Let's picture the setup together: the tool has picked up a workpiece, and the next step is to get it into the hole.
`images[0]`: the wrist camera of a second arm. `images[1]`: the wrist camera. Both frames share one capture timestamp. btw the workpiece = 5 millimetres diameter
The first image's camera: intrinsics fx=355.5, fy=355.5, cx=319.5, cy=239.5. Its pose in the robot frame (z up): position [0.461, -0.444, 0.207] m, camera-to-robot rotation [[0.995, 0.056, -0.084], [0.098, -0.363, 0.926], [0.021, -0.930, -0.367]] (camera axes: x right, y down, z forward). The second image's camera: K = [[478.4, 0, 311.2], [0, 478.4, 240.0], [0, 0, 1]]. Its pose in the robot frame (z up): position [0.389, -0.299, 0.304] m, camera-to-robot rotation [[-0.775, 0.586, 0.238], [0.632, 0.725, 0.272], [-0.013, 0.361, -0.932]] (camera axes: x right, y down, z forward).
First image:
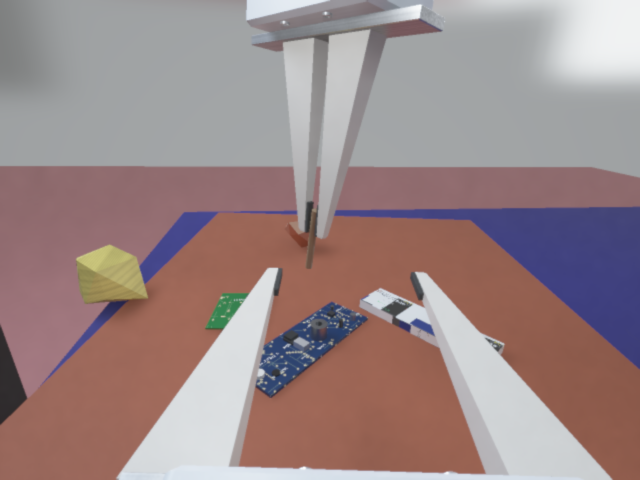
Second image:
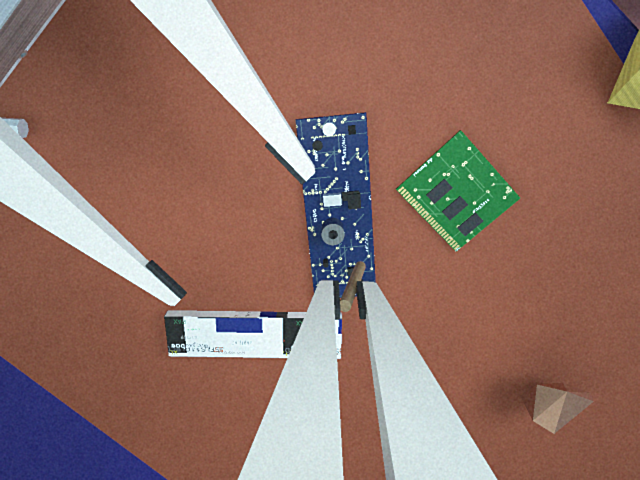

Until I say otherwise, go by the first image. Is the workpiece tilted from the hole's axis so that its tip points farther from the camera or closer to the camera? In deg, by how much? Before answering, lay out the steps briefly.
If it were straight, the workpiece would be seen about 64° from end-on
It's seen about 52° from end-on
Its back end leans 64 - 52 = 12° closer to the camera, so its tip points farther from the camera
Final answer: farther, 12°

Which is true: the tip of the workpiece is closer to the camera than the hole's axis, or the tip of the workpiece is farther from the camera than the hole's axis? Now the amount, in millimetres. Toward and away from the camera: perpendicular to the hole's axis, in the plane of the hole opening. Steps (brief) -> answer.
The first image: tip at [308, 267], hole at [318, 323]
The second image: tip at [360, 266], hole at [333, 234]
Let g be the gap along the axis, d the offset away from the first image's camera, and s the offset to the right in the first image
s ≈ -8.3 mm
In the first image it looks 39.9 mm out along the axis: 0.82 g + 0.57 d + 0.01 s = 39.9
In the second image it looks 11.9 mm across the axis (right is positive): 0.64 d - 0.77 s = 11.9
Solving: g = 42.8 mm, d = 8.6 mm
Final answer: farther, 8.6 mm

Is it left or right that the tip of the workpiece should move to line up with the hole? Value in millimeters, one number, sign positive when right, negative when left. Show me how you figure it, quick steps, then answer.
Tip at [308, 267], hole at [318, 323]
Gap along the axis ≈ 42.7 mm
Pushed straight in, it lands at [308, 316]
Its miss has a component of 10.9 px left
Scale that way ≈ 1.32 px/mm
Offset = 10.9 / 1.32 = 8.3 mm
Final answer: 8.3

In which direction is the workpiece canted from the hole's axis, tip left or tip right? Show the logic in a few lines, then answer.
Tip at [308, 267]
30 mm back along its center line: [313, 232]
If it were straight, that would be at [309, 228]
The difference has a component of 4.1 px right
At about 1.45 px/mm, that's 4.1 / 1.45 = 2.8 mm
Its back end leans asin(2.8 / 30) = 5° that way, so its tip points left
Final answer: left
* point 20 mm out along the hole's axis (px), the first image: [319, 300]
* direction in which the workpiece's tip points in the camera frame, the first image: [-0.12, 0.83, 0.55]
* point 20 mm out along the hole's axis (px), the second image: [334, 248]
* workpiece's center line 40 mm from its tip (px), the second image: [347, 298]
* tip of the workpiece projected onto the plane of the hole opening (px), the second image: [354, 235]
